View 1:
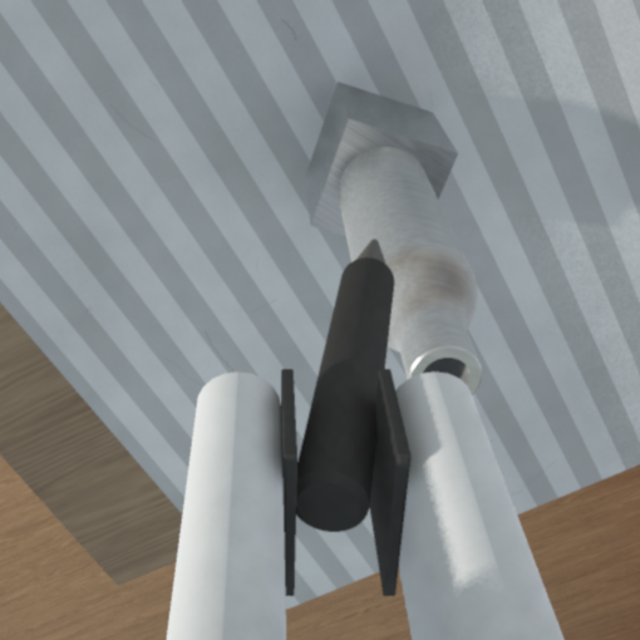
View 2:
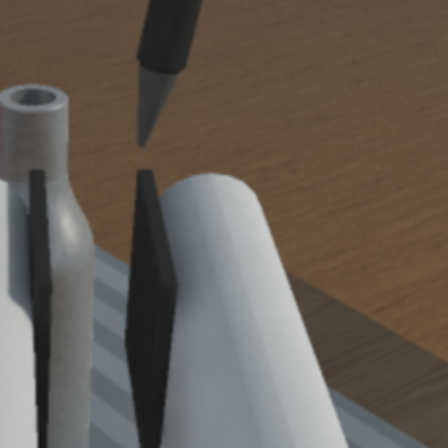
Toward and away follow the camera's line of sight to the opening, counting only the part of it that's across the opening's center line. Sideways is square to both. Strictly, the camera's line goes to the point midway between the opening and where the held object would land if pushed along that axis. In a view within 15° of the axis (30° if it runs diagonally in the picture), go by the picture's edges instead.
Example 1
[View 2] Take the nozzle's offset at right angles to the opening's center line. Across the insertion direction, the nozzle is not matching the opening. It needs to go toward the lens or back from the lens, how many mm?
Back from the lens, 29.3 mm.
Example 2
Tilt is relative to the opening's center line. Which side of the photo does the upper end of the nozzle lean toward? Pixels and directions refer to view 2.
The right.
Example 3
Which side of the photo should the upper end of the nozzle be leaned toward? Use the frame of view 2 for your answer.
The left.
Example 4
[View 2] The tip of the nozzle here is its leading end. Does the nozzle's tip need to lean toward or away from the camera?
It needs to lean away from the camera.
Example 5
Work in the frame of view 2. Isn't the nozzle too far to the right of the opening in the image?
Yes
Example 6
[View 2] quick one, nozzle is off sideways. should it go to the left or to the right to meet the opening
to the left
